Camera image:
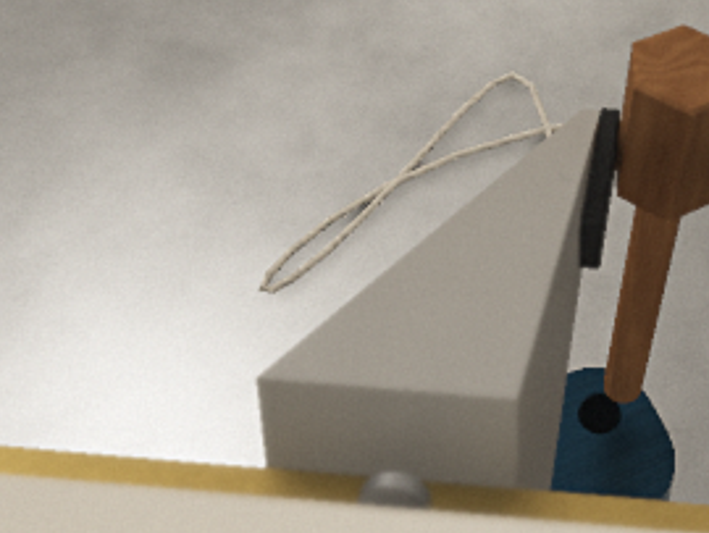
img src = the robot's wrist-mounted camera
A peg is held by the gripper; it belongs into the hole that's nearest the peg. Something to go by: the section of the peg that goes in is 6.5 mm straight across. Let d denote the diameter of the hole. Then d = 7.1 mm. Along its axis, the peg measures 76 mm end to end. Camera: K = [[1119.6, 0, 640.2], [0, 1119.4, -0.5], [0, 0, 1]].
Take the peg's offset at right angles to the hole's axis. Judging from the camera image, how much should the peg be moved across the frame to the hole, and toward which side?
3.4 mm toward the left

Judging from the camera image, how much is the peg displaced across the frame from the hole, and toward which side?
3.4 mm toward the right

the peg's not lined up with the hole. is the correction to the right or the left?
to the left

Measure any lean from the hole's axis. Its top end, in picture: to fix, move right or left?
left

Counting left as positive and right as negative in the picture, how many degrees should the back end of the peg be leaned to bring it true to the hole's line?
3.0°

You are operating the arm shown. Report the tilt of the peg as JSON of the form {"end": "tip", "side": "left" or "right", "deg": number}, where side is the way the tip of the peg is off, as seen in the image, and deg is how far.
{"end": "tip", "side": "left", "deg": 3.0}
